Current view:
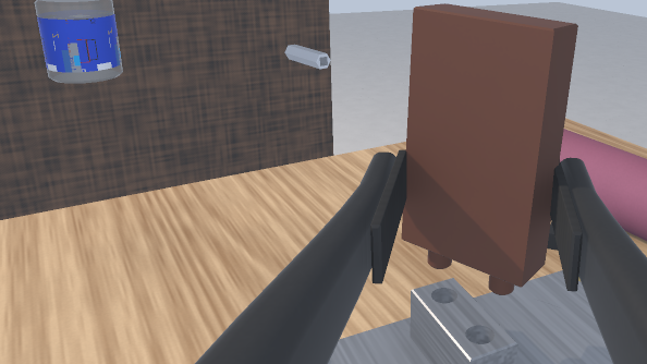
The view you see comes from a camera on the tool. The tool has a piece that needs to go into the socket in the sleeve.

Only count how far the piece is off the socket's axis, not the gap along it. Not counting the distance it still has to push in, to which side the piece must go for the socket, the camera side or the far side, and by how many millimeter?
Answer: To the camera side, 1.1 mm.
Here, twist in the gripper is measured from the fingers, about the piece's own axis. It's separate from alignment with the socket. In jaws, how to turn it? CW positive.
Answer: -30°
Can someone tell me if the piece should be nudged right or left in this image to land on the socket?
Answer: It should be nudged left.
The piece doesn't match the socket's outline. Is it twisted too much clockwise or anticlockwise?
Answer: anticlockwise
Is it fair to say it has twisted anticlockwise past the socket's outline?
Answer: Yes
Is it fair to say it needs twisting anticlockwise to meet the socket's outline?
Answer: No
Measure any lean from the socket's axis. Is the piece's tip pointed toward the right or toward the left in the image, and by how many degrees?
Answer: Toward the left, 2°
